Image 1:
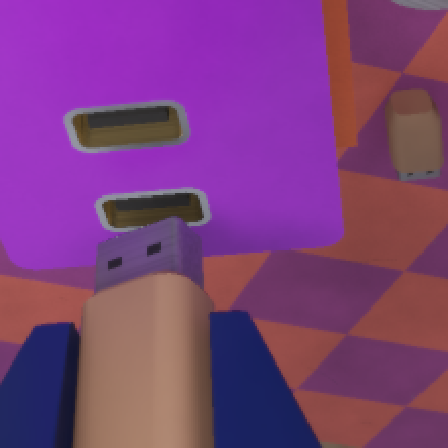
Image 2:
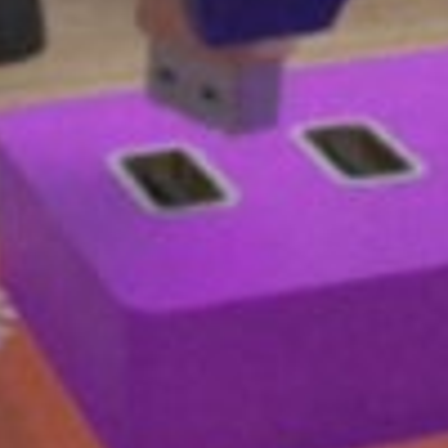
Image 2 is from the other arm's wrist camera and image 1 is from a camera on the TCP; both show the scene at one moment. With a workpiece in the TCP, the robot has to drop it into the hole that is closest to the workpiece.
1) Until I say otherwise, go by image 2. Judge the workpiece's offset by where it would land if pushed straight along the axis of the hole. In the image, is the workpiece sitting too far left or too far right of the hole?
Right

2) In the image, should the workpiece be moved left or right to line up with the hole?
Left

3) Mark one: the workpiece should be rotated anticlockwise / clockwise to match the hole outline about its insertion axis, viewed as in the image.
clockwise

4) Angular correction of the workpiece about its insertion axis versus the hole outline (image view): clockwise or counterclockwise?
clockwise

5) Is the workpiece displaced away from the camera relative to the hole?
Yes

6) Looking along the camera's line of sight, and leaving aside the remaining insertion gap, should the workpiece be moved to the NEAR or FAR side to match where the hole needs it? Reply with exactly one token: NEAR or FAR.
NEAR

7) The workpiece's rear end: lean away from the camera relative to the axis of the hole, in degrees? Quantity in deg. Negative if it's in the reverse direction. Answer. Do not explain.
+2

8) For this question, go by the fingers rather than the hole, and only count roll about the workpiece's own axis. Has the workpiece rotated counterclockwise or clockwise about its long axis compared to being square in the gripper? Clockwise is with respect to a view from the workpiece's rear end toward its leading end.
Counterclockwise
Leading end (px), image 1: [148, 242]
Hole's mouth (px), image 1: [152, 210]
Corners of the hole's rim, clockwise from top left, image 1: [100, 200], [197, 191], [204, 220], [110, 228]
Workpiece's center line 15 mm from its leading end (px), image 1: [147, 387]
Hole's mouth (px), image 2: [171, 178]
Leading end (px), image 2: [211, 112]
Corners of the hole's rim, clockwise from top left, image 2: [113, 157], [183, 147], [232, 200], [159, 211]
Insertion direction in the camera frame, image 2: [0.01, 0.87, 0.50]
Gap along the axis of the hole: 0.0058 m
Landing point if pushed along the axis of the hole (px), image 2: [210, 172]
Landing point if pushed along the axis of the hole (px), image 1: [148, 194]
